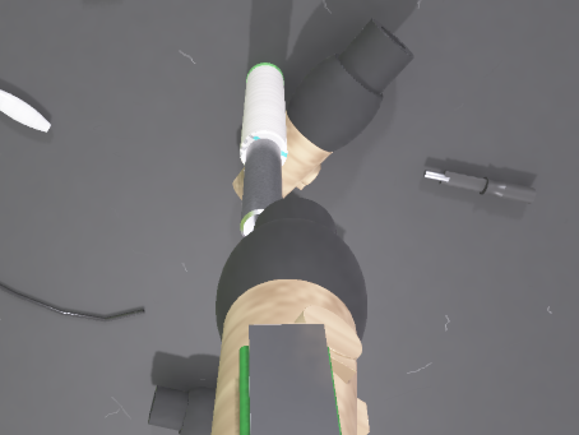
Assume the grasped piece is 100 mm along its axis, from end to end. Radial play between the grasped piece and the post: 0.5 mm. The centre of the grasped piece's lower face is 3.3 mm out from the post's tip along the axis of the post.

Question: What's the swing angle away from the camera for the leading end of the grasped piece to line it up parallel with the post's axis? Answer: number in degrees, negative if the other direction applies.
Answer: -9
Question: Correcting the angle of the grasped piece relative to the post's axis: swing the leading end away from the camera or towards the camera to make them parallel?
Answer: towards
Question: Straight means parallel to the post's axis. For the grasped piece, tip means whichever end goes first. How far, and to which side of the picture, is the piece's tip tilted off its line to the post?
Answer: 3° to the right
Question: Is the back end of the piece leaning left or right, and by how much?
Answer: Left, 3°
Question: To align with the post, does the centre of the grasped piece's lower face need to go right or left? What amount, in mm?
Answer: left, 10 mm
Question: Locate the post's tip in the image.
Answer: (261, 229)
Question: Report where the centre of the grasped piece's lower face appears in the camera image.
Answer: (294, 236)
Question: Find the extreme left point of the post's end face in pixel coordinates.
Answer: (243, 230)
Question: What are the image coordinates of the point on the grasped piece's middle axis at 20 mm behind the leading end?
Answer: (293, 266)
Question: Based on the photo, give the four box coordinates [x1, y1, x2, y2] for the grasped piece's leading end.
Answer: [253, 196, 336, 273]
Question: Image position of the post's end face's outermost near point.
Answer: (261, 213)
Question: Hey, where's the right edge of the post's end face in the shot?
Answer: (280, 229)
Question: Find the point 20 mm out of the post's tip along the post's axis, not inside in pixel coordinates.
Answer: (261, 268)
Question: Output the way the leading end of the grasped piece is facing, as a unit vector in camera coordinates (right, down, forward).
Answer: [0.10, -0.42, 0.90]
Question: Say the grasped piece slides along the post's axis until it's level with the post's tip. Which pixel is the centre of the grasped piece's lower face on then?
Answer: (294, 230)
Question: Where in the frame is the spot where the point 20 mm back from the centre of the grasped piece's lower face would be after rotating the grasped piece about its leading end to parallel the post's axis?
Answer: (297, 275)
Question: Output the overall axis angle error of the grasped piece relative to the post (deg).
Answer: 9°
